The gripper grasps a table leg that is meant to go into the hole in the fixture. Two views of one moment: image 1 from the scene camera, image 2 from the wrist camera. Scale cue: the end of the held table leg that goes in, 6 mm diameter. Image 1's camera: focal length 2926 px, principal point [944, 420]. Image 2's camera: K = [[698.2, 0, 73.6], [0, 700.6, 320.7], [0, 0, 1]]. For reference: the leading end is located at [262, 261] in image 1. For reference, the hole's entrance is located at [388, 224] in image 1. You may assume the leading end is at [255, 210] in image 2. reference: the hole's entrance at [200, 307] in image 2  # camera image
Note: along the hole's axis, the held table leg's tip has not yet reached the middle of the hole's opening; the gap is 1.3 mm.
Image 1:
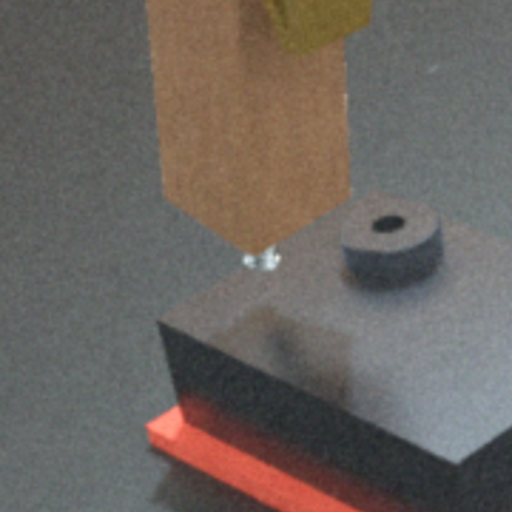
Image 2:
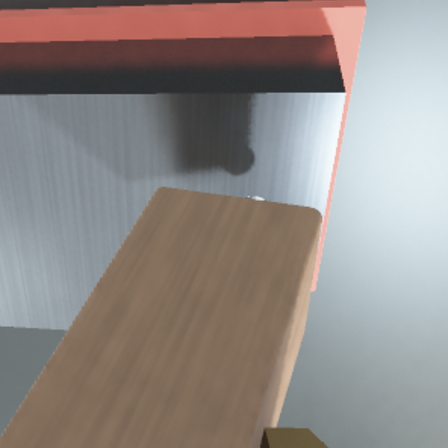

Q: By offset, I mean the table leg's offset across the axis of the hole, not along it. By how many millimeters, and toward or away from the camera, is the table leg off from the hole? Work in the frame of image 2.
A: 23.8 mm toward the camera.
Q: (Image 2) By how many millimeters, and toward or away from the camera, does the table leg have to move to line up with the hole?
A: 23.8 mm away from the camera.
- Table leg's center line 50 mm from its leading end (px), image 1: [248, 50]
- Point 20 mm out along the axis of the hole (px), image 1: [370, 133]
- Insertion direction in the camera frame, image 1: [0.06, 0.81, 0.58]
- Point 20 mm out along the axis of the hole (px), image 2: [194, 381]
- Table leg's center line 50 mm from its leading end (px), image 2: [161, 421]
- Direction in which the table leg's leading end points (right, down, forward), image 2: [0.40, -0.63, 0.66]
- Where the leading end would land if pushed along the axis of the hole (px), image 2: [255, 205]
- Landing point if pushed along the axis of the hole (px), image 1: [263, 267]
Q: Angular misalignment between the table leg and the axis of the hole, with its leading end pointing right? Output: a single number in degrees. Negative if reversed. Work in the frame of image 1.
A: -7
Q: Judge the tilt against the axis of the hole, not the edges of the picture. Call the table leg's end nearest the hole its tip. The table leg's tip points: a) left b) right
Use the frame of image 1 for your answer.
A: a
